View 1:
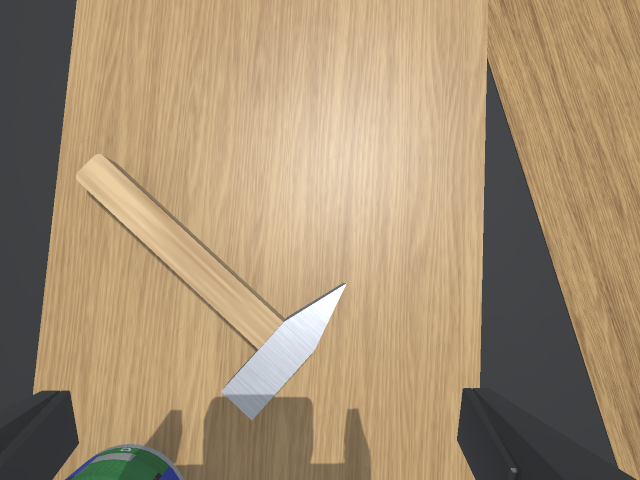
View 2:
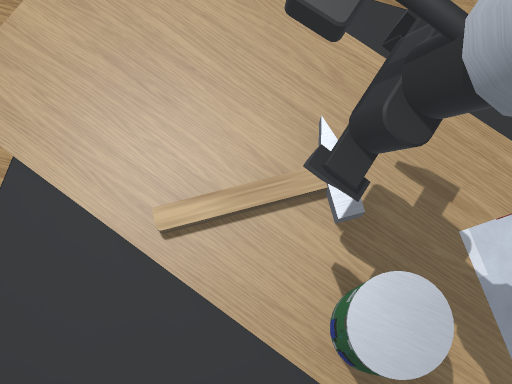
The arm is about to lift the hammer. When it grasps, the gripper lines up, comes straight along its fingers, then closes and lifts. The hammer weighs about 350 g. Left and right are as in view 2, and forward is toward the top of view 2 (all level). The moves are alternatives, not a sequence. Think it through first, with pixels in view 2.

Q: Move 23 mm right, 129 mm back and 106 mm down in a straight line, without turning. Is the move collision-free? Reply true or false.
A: Path of the gripper's tip: [354, 108] to [369, 311]
Height above the table: 157 mm to 51 mm
After 97 mm, a finger hits the can at [351, 302].
Answer: false

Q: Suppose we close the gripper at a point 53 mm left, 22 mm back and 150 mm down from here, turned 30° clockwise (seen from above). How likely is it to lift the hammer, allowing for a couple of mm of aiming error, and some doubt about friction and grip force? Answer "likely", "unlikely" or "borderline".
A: Open fingertips: [221, 214] and [318, 167]
Their height above the table: 7 mm
Way in: a finger hits the hammer at [329, 175].
Answer: unlikely

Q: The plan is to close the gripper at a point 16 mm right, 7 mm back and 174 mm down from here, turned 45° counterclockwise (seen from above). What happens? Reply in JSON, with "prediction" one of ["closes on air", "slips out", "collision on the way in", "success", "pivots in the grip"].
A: Open fingertips: [332, 132] and [356, 230]
Their height above the table: -17 mm
Way in: a finger hits the table at [348, 123].
Answer: {"prediction": "collision on the way in"}

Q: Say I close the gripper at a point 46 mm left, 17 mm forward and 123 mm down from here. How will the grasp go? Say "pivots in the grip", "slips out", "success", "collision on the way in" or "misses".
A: Open fingertips: [248, 184] and [307, 94]
Their height above the table: 35 mm
Way in: clear.
Between the pads: nothing. They close 15 mm short of it.
Answer: misses

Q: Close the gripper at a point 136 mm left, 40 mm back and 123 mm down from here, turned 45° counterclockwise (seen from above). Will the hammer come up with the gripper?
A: Open fingertips: [161, 151] and [182, 260]
Their height above the table: 34 mm
Way in: clear.
Between the pads: nothing. They close 14 mm short of it.
Answer: No.
